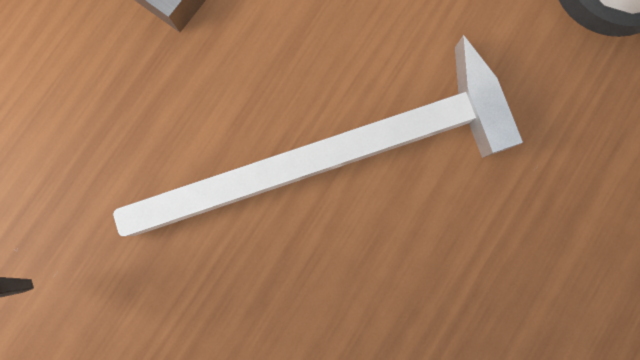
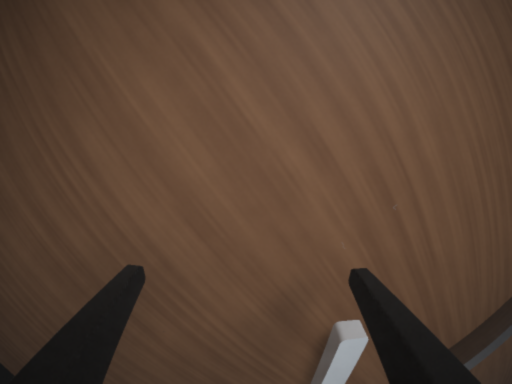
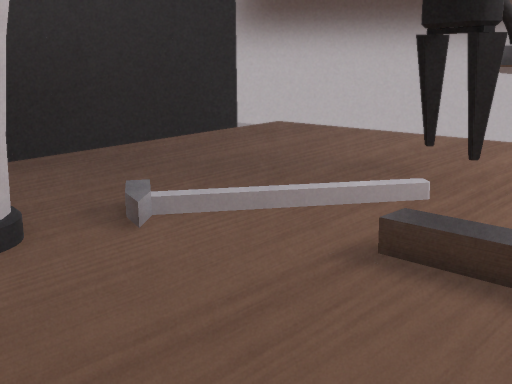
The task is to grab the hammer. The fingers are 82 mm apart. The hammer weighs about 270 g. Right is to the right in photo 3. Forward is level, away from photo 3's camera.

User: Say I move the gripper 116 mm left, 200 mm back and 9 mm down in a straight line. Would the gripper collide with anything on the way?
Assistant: Yes.
